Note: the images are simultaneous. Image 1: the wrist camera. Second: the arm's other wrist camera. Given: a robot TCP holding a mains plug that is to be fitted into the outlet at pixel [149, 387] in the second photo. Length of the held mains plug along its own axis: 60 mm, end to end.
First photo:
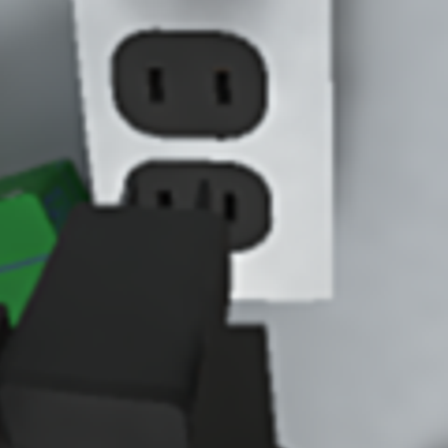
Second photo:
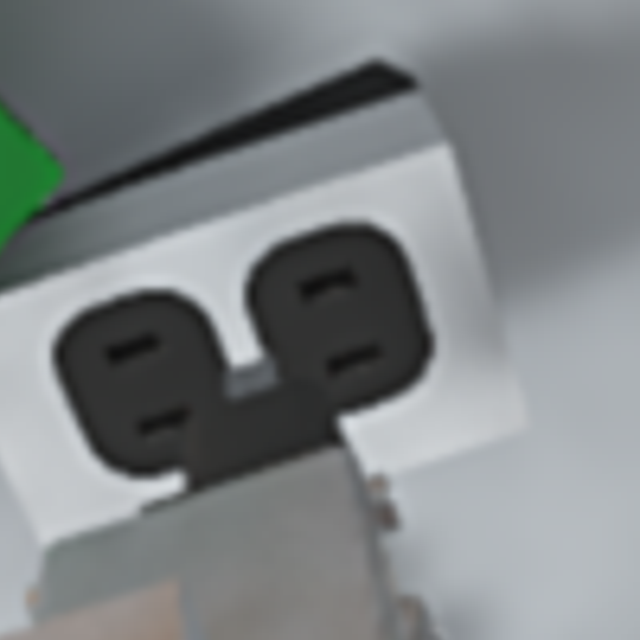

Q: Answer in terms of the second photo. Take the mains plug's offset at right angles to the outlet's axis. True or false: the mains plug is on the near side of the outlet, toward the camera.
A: True

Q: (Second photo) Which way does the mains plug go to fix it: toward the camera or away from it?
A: Away from the camera, 6.0 mm.

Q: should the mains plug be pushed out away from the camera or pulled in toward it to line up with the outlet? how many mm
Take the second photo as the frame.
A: pushed out away from the camera, 6.0 mm

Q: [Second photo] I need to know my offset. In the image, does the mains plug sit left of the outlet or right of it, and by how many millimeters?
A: Right of it, 15.5 mm

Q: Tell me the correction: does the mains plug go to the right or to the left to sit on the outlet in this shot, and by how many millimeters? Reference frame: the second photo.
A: To the left, 15.5 millimeters
